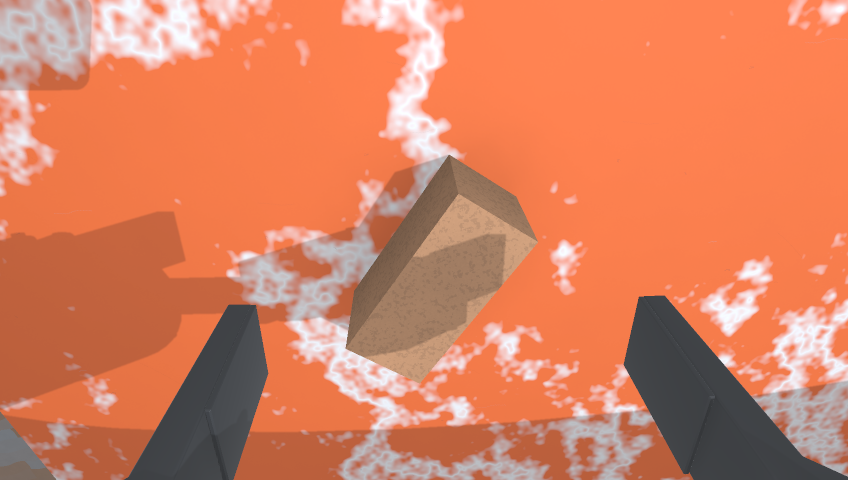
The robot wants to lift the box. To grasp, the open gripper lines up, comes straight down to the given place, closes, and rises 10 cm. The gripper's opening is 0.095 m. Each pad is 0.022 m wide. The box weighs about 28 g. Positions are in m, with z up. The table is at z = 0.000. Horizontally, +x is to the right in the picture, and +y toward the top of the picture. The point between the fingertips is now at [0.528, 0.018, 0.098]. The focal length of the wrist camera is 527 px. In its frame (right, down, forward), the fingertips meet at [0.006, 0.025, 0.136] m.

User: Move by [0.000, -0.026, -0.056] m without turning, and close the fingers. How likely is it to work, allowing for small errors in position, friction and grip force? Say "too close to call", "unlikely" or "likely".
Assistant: too close to call

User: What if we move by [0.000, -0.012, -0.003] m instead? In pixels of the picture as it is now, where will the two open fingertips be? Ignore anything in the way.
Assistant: [271, 368] and [619, 359]

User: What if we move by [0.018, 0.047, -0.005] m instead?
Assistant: [320, 156] and [738, 151]
